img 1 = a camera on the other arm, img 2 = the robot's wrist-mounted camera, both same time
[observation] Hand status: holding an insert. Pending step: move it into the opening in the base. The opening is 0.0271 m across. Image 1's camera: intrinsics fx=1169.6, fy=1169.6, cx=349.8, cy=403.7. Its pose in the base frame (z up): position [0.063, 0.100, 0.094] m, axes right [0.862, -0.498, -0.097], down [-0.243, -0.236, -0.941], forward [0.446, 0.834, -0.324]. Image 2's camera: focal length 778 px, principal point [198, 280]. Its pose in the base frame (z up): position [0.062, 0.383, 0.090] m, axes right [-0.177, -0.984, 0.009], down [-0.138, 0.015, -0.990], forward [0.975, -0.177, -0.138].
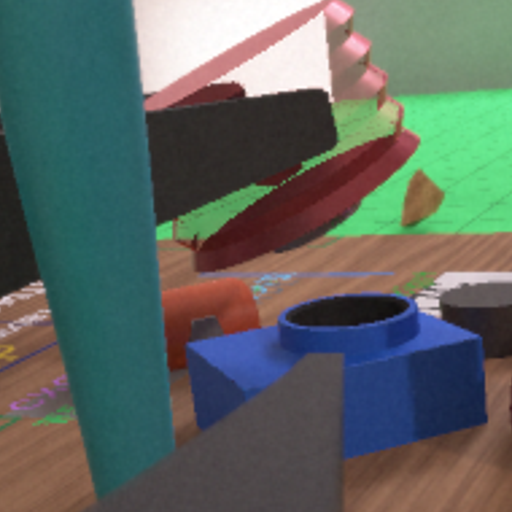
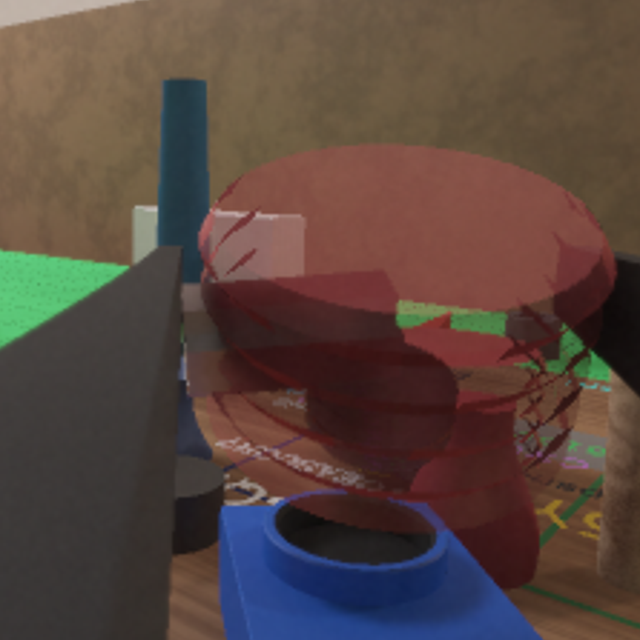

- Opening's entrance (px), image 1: [347, 310]
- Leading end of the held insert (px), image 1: [316, 224]
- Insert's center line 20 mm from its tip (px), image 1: [272, 145]
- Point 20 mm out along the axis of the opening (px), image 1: [338, 224]
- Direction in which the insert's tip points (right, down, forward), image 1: [0.48, 0.80, 0.37]
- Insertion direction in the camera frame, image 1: [0.10, 0.94, 0.32]
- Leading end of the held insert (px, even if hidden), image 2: [377, 423]
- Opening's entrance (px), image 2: [353, 525]
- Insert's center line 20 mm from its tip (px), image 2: [387, 327]
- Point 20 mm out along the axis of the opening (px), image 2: [357, 419]
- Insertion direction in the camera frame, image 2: [-0.01, 0.99, 0.14]
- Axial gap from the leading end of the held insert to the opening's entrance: 21.2 mm
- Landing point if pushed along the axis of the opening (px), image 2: [372, 540]
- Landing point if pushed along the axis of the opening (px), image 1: [326, 316]
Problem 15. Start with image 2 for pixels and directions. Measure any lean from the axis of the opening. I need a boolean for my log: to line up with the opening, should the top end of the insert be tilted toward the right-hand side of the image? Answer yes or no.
no
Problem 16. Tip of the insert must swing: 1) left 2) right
2
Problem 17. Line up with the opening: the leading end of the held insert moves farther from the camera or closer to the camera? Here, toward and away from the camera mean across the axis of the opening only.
Farther
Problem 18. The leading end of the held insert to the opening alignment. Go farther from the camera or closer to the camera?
Farther
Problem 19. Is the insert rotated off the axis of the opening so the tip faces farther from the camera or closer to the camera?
Farther
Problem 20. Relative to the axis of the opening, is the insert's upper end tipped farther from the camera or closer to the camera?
Closer
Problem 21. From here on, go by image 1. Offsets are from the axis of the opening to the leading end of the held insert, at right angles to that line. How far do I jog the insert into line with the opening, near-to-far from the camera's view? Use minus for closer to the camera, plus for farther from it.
+3.7 mm
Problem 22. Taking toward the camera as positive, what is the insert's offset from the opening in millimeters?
3.7 mm
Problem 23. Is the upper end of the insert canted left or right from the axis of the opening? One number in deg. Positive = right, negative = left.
-23
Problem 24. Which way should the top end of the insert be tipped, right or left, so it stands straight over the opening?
It should be tipped right.
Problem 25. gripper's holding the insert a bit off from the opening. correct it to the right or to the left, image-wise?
to the right
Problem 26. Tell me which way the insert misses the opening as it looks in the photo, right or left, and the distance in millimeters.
Left, 4.9 millimeters
